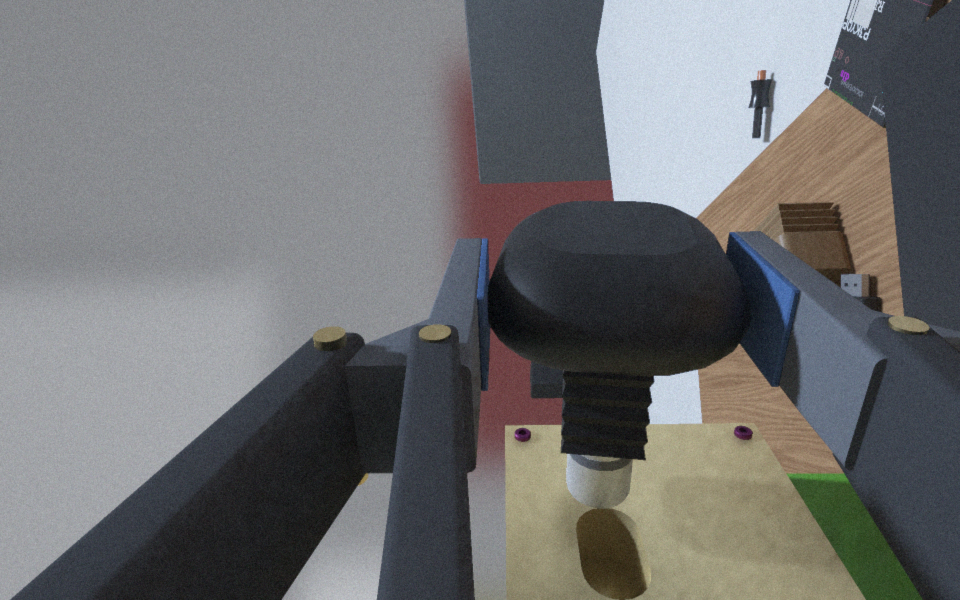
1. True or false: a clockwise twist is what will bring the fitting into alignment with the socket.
False

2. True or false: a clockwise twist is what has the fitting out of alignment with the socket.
True

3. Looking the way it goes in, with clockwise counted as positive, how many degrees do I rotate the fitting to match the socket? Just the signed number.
-7.8

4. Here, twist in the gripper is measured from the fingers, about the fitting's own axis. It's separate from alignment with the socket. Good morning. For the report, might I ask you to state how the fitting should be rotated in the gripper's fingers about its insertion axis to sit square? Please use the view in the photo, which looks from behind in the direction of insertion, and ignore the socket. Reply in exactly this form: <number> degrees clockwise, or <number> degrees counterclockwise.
7.8 degrees counterclockwise

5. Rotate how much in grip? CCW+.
+7.8°

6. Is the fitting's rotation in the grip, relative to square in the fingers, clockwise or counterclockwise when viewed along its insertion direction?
Clockwise

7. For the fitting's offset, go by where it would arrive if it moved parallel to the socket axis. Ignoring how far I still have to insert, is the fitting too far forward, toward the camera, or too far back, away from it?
It's too far back.

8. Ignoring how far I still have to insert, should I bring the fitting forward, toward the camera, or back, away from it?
I should bring it forward.

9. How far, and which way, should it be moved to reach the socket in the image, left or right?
4.9 mm right

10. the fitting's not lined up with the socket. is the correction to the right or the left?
to the right

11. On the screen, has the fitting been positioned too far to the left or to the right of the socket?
It has been positioned too far to the left.
